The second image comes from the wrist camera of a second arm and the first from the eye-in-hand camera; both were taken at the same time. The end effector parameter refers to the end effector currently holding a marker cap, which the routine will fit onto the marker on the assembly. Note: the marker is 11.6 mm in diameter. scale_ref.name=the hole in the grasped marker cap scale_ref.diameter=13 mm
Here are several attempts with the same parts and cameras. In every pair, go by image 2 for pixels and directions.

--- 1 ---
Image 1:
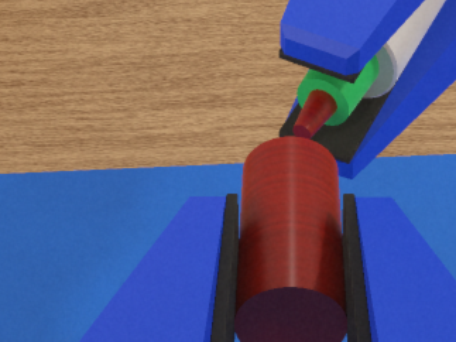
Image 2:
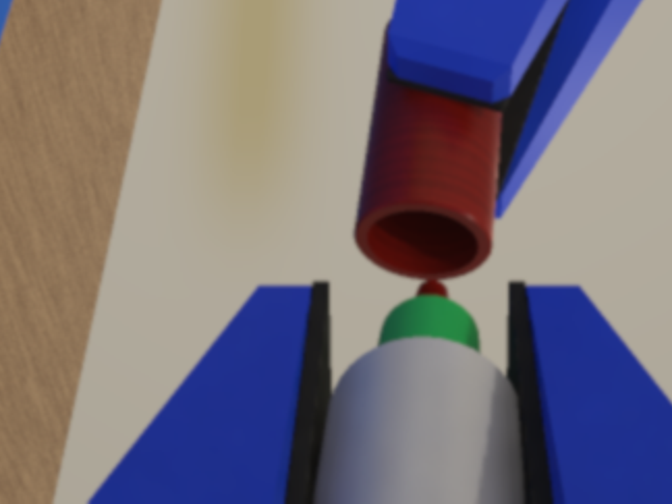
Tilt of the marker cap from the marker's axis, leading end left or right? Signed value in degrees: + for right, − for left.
-2

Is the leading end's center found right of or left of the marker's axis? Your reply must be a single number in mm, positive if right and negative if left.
-1.5

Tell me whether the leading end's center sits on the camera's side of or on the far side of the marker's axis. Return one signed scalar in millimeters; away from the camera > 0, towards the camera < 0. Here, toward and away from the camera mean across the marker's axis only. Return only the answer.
-1.6

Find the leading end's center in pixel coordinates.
(422, 243)

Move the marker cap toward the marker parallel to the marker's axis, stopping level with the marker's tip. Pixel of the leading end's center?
(419, 279)

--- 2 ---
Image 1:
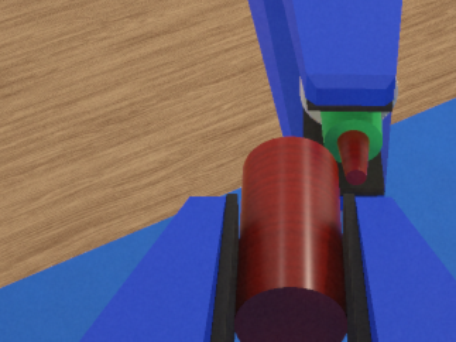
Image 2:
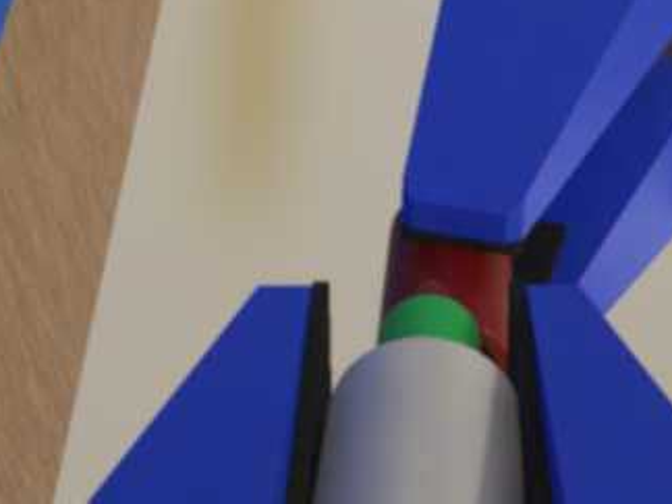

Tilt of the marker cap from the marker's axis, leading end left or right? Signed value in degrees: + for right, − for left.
0

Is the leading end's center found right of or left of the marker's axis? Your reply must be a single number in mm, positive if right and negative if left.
1.7

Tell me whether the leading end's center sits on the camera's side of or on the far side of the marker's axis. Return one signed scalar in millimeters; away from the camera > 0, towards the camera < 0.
11.1

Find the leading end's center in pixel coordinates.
(443, 380)

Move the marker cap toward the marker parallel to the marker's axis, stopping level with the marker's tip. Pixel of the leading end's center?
(443, 381)

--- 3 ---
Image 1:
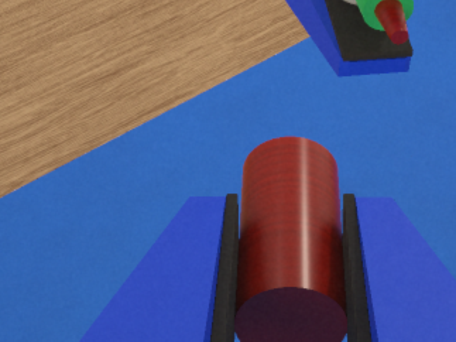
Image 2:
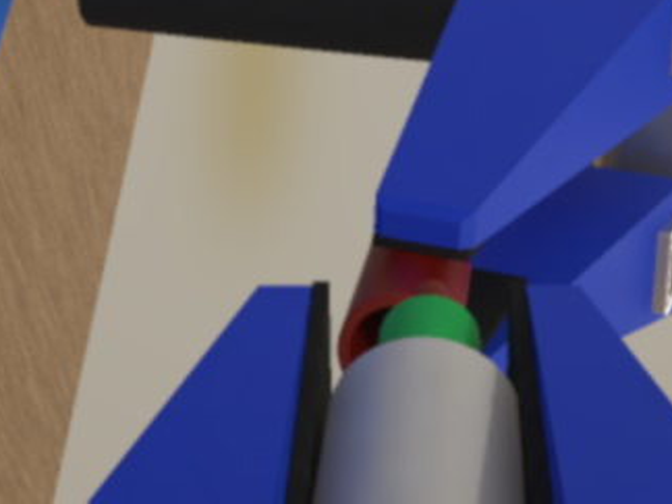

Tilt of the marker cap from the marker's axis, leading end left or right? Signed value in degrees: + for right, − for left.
-4

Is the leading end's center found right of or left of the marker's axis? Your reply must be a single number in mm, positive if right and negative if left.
-3.7

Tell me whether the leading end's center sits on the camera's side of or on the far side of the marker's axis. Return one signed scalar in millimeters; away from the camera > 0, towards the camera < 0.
25.8

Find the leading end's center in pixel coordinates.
(396, 352)

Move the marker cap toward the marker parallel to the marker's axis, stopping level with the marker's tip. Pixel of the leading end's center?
(383, 487)

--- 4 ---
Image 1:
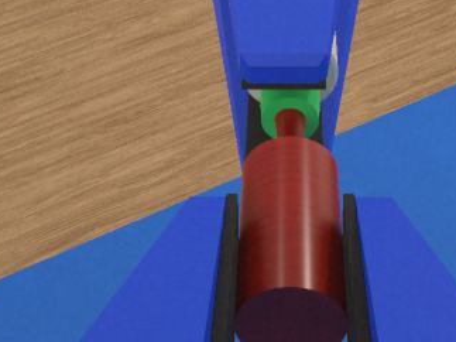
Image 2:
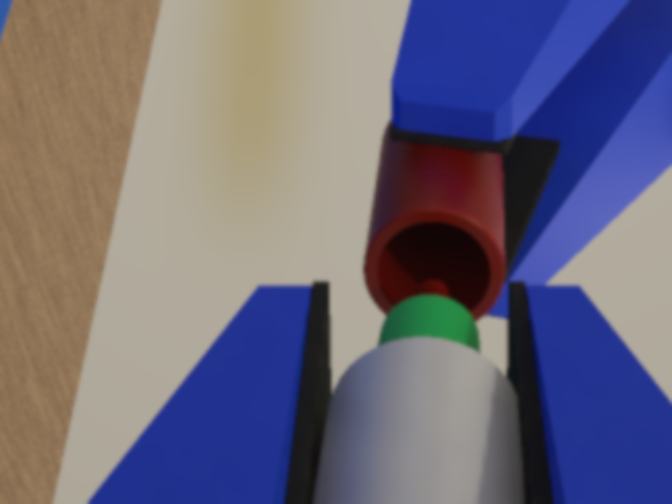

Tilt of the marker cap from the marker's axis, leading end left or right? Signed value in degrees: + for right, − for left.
0

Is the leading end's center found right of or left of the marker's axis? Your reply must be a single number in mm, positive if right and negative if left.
0.0

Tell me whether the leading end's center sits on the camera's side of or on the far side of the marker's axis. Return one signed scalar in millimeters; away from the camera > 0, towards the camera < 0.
0.0

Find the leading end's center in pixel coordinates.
(433, 272)

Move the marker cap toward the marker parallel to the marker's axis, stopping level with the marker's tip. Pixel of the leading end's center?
(432, 293)

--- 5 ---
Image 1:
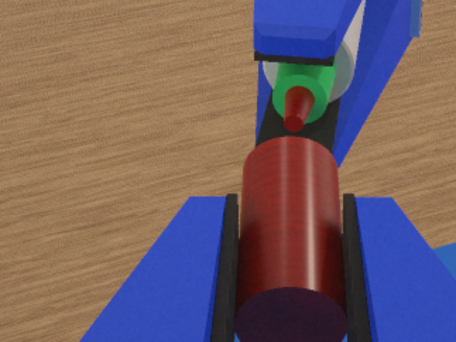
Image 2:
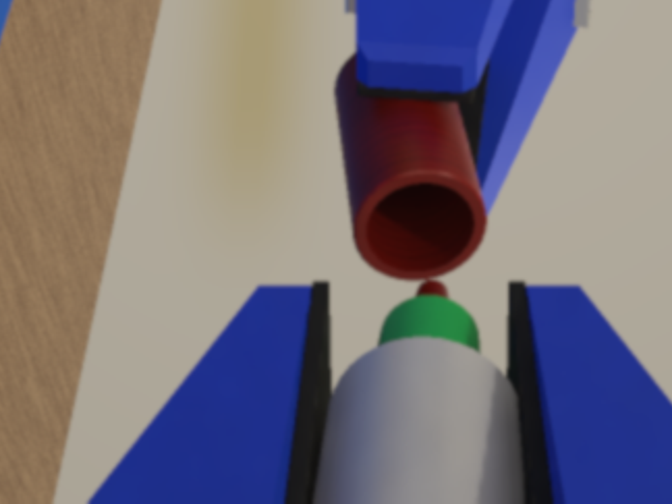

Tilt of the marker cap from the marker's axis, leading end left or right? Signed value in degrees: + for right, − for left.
10

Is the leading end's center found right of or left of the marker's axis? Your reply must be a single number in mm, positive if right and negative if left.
-1.9

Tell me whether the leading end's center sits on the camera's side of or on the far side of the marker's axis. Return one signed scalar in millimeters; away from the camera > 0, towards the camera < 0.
-1.0

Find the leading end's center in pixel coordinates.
(420, 228)

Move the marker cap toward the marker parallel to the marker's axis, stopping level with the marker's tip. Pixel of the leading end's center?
(415, 284)
